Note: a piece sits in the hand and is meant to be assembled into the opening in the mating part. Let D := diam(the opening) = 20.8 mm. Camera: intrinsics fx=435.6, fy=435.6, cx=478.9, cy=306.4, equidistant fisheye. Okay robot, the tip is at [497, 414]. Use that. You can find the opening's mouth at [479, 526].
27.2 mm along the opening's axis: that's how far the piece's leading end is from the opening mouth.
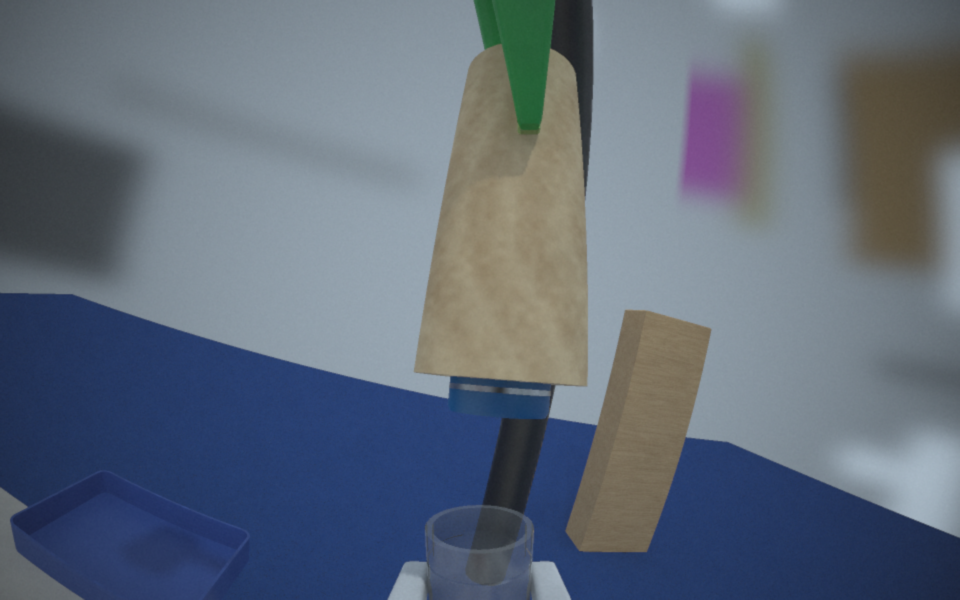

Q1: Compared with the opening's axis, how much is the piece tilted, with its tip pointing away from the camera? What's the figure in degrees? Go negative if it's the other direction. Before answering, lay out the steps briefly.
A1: If it were straight, the piece would be seen about 77° from end-on
It's seen about 86° from end-on
Its rear end leans 86 - 77 = 9° away from the camera, so its tip points toward the camera
Answer: -9
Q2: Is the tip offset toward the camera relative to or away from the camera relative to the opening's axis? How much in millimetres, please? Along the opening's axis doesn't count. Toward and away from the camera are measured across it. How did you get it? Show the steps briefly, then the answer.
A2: Tip at [497, 414], opening at [479, 526]
Gap along the axis ≈ 27.2 mm
Pushed straight in, it lands at [496, 537]
Its miss has a component of 10.5 px toward the camera
Scale that way ≈ 2.1 px/mm
Offset = 10.5 / 2.1 = 5.0 mm
Answer: toward, 5.0 mm
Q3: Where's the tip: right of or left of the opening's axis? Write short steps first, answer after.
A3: Tip at [497, 414], opening at [479, 526]
Gap along the axis ≈ 27.2 mm
Pushed straight in, it lands at [496, 537]
Its miss has a component of 17.1 px right
Scale that way ≈ 4.68 px/mm
Offset = 17.1 / 4.68 = 3.7 mm
Answer: right
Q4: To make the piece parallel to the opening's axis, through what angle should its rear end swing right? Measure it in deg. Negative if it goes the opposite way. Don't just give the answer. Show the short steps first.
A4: Tip at [497, 414]
50 mm back along its center line: [515, 177]
If it were straight, that would be at [497, 161]
The difference has a component of 20.2 px right
At about 4.78 px/mm, that's 20.2 / 4.78 = 4.2 mm
Its rear end leans asin(4.2 / 50) = 5° that way, so its tip points left
Answer: -5
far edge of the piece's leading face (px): [496, 411]
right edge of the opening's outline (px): [526, 526]
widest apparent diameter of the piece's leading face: 96 px
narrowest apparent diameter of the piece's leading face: 6 px
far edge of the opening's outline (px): [480, 507]
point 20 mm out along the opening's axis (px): [479, 442]
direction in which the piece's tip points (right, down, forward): [-0.09, 0.98, -0.18]
